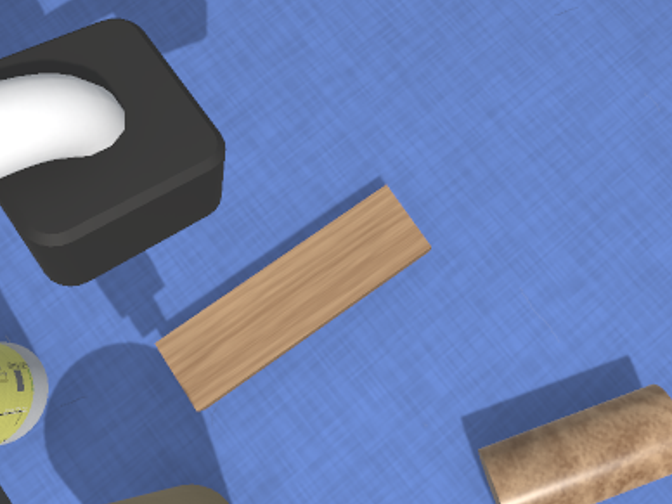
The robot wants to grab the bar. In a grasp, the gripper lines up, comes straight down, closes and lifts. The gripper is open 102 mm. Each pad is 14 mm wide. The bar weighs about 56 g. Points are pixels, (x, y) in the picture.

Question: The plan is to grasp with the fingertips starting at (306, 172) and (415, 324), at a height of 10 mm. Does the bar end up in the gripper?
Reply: Yes.
